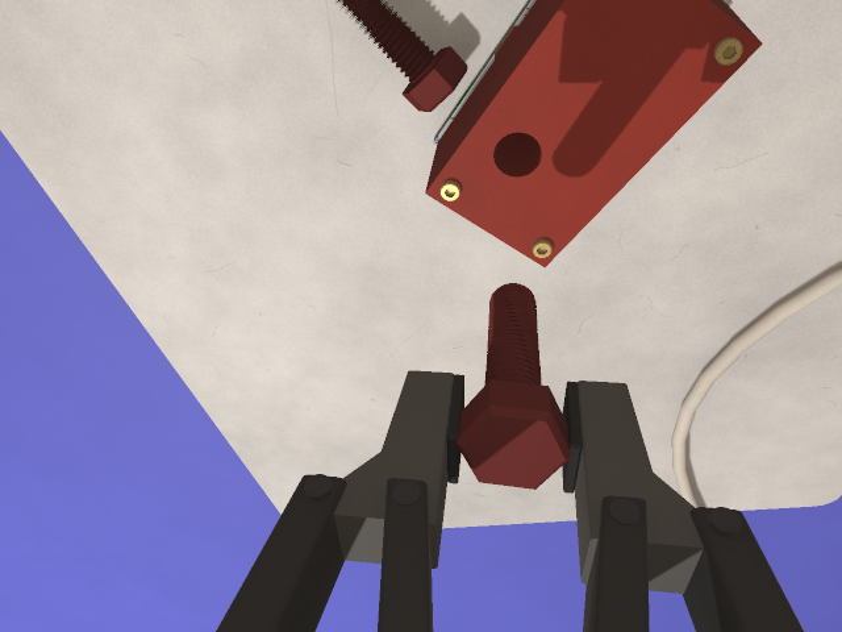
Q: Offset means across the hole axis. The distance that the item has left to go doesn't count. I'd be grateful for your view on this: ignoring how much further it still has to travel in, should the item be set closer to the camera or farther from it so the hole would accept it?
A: closer

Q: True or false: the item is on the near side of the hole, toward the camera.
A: False

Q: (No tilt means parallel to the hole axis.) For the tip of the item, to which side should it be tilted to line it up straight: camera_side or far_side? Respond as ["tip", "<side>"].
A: ["tip", "camera_side"]

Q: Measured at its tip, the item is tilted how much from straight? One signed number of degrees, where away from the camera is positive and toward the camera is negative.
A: +10°
